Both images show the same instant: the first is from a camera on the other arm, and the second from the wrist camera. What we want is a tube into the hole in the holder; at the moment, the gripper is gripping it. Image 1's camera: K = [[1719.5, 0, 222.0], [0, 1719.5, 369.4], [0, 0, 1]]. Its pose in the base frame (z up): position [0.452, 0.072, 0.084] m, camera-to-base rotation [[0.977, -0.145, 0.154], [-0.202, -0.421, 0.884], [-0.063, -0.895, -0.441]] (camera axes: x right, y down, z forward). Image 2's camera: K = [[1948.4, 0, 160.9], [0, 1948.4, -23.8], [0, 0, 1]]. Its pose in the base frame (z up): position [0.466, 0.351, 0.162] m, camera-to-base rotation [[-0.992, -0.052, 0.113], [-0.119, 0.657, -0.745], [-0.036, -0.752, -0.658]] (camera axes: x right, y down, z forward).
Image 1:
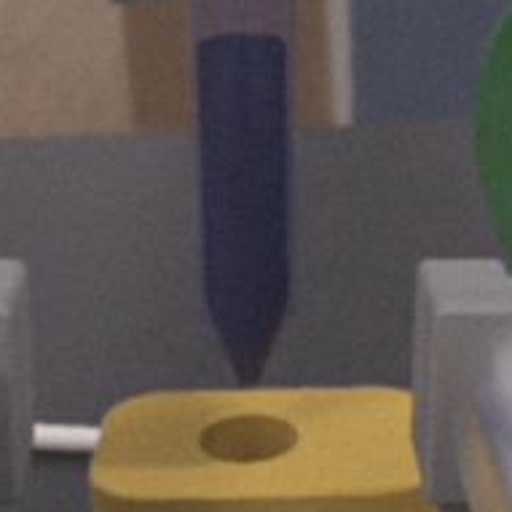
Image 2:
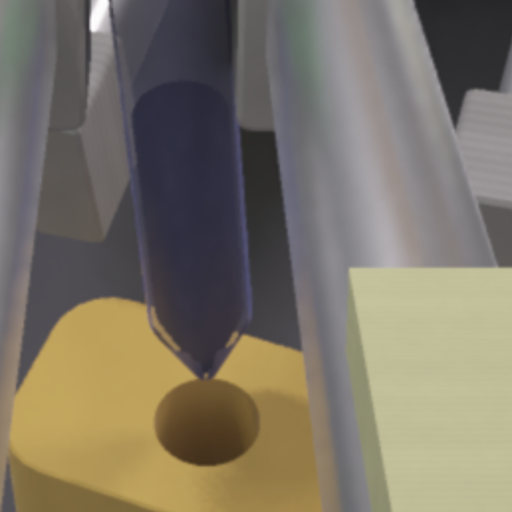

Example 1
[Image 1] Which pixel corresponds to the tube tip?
x=248, y=386
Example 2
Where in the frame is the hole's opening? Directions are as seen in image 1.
x=248, y=438
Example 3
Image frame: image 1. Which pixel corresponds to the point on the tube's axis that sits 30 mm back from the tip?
x=242, y=110
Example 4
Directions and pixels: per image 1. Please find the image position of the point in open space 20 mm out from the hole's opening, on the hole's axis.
x=237, y=266
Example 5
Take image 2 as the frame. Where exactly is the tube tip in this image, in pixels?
x=205, y=369
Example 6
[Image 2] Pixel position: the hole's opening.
x=207, y=421
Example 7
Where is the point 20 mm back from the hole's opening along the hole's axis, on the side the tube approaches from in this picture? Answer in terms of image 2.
x=202, y=295
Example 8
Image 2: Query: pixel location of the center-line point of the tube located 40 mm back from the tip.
x=177, y=86
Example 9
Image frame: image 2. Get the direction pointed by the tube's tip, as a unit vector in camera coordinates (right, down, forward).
[0.08, 0.75, 0.66]
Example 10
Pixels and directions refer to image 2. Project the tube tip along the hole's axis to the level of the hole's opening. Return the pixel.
x=207, y=411
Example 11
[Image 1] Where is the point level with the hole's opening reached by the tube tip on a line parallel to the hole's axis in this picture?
x=252, y=443
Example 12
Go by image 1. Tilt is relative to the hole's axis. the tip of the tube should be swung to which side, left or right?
right
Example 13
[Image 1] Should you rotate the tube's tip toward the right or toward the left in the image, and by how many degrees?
Toward the right, 2°
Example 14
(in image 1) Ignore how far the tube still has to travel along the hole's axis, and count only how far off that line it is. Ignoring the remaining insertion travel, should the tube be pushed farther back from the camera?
Yes.
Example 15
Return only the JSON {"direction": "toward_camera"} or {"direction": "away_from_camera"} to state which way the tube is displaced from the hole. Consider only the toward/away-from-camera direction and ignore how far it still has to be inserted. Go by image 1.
{"direction": "toward_camera"}
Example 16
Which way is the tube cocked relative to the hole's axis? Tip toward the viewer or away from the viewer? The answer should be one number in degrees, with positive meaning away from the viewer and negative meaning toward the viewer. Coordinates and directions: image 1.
-1
